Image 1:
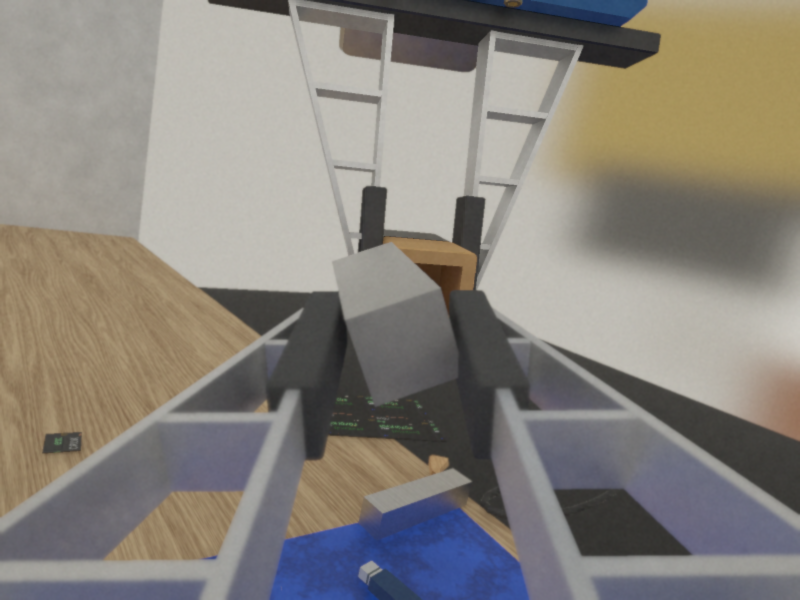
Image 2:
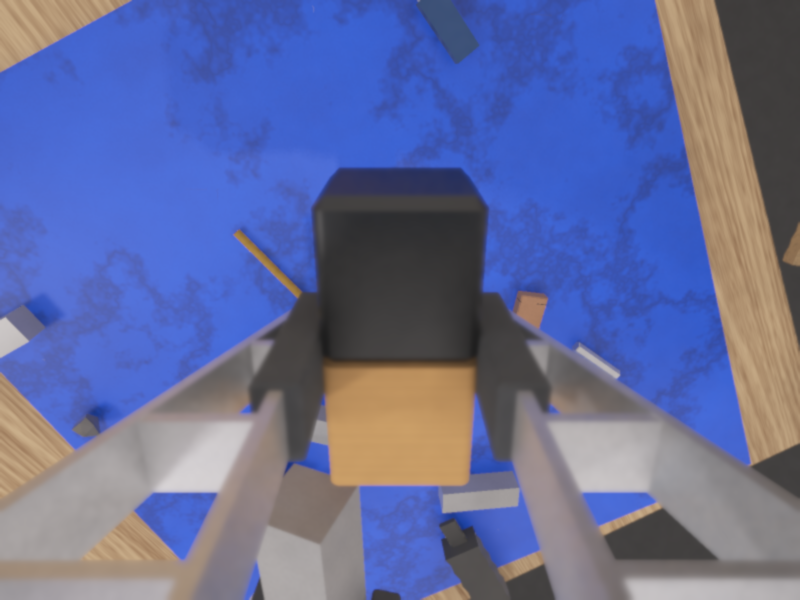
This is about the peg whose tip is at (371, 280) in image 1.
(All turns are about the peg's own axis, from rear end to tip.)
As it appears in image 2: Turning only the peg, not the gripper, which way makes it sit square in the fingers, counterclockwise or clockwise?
Counterclockwise
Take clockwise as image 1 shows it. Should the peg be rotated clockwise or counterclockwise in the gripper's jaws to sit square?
Clockwise
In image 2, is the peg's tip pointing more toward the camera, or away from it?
Toward
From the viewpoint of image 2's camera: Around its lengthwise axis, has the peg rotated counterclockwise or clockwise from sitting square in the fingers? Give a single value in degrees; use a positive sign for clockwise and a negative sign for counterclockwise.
16
